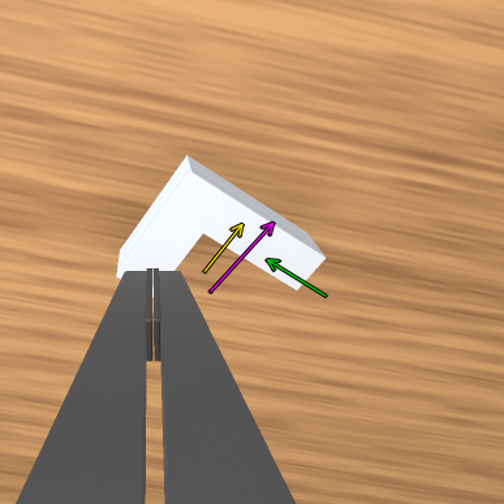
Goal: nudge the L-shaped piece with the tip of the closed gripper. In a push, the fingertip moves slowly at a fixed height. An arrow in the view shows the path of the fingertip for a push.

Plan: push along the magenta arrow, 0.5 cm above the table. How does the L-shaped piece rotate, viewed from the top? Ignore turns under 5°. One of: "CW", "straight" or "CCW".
CCW
